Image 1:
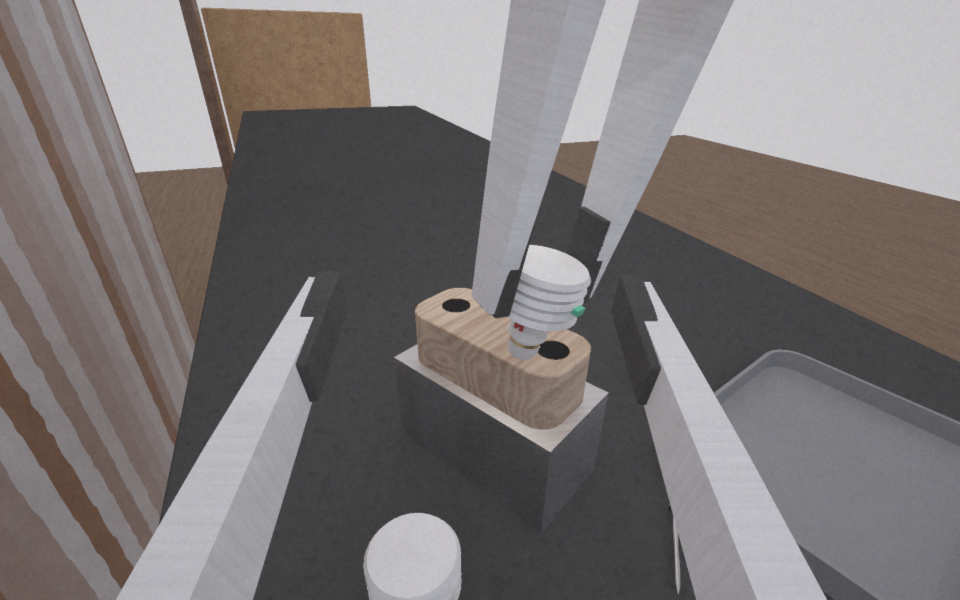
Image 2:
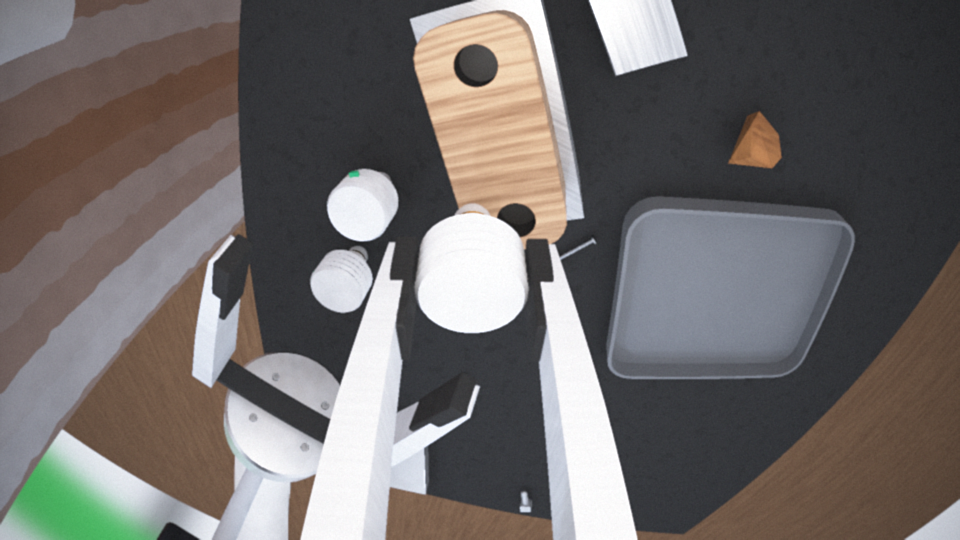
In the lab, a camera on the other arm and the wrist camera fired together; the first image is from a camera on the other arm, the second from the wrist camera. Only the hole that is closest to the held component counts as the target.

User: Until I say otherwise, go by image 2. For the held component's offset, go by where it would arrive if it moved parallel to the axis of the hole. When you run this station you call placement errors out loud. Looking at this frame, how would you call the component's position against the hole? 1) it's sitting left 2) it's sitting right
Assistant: 1
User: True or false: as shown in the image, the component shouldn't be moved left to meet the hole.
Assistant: True
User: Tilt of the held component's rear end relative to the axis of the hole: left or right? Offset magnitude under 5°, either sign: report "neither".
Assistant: Right
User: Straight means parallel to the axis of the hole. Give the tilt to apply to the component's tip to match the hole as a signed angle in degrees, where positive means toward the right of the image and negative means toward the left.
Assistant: +10°
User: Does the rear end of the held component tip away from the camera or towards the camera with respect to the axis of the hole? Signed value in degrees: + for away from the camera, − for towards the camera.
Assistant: 5
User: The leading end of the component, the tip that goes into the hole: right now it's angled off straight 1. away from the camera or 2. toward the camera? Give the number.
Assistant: 2
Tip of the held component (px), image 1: (521, 352)
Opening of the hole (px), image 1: (553, 349)
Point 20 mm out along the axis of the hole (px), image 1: (556, 311)
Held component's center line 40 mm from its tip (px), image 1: (545, 271)
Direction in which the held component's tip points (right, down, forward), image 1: [-0.21, 0.84, 0.50]
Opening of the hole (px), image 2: (516, 220)
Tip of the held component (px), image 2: (472, 215)
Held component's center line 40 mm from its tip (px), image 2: (471, 290)
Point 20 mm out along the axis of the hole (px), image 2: (511, 248)
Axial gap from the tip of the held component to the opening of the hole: 3.4 mm
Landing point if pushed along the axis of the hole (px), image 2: (473, 211)
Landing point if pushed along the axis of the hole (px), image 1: (520, 358)
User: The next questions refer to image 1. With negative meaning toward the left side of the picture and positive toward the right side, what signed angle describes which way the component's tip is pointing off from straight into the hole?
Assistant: -11°
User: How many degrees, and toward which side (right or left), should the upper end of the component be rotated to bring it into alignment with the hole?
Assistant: 11° to the left
